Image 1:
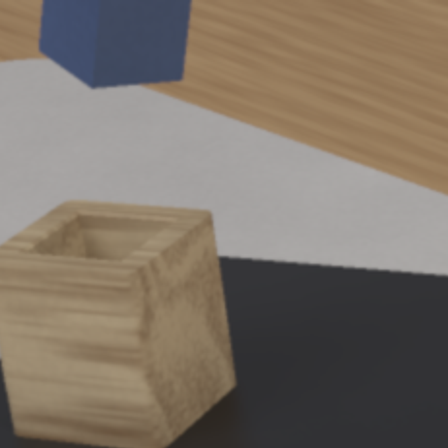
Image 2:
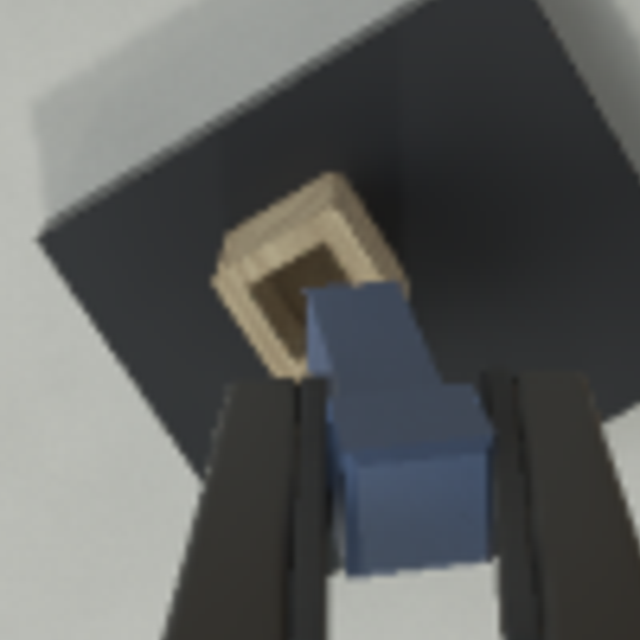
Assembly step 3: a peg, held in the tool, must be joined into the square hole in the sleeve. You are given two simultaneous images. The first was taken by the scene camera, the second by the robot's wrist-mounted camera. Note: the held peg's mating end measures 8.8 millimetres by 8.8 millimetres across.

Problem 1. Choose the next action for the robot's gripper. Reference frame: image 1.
Swing the peg's back end 14° to the left and 4° further from the camera, pivoting on its tip. Turn it 29° anticlockwise, as seen from its back end. Shift the peg 3.2 mm to the left and 3.6 mm nearer to the camera. Then slide it straight in.
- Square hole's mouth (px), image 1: (98, 235)
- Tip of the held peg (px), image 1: (110, 65)
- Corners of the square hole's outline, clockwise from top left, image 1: (21, 251), (78, 211), (174, 219), (119, 259)
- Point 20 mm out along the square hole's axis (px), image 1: (60, 5)
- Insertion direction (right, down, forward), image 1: [0.06, 0.88, 0.47]
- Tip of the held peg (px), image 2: (352, 325)
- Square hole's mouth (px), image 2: (310, 302)
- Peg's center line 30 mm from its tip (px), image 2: (413, 490)
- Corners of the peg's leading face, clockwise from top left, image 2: (305, 288), (397, 279), (398, 361), (308, 370)
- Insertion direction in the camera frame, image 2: [0.00, -0.30, 0.95]
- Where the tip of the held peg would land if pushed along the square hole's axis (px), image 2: (354, 285)
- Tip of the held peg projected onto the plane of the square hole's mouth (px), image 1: (134, 215)
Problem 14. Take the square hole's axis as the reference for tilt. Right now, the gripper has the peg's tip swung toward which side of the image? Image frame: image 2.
Left
